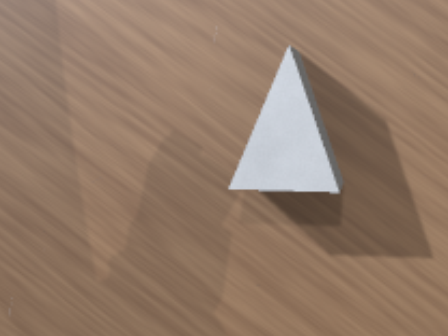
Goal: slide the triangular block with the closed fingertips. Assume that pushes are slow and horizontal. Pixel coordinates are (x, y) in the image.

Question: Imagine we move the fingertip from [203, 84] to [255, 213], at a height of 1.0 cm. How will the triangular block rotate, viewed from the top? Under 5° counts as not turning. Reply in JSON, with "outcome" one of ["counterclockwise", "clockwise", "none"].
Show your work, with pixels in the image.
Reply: In the image, it goes mostly down.
The center of mass is at [291, 139].
The push's line passes left of the center of mass.
Pushing down, left of the center of mass, turns it counterclockwise.
Answer: {"outcome": "counterclockwise"}
